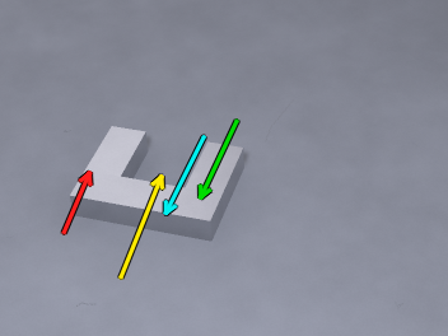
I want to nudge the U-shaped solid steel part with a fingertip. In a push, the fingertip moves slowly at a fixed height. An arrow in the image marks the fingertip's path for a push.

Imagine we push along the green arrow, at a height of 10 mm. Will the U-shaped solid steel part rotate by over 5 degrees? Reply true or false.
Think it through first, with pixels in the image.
The push goes from [236, 120] to [200, 197].
In the image, it goes mostly down.
The center of mass is at [156, 186].
The push's line passes right of the center of mass.
Pushing down, right of the center of mass, turns it clockwise.
Answer: true
